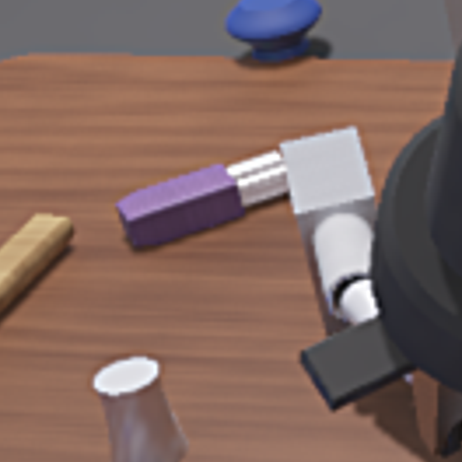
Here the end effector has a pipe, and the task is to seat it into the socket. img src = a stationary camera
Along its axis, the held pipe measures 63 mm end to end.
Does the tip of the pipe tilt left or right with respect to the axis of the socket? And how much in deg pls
Can't tell exactly from this view: probably between 38° left and 0°. A closer look or another angle would help.
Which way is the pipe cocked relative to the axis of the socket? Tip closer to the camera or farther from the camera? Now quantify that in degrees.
Unclear from this view: somewhere between 40° closer and 1° closer. I'd look again from closer, or from another side.
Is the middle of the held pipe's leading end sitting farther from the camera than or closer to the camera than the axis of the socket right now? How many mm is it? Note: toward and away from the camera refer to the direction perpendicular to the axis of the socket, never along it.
1.1 mm closer
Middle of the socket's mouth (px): (357, 297)
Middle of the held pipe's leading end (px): (360, 299)
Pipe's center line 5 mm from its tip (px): (370, 309)
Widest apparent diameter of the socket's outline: 46 px
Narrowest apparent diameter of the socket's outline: 38 px
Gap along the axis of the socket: 3.3 mm
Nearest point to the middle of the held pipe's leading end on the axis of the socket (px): (358, 303)
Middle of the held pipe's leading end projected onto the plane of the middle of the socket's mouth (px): (359, 292)
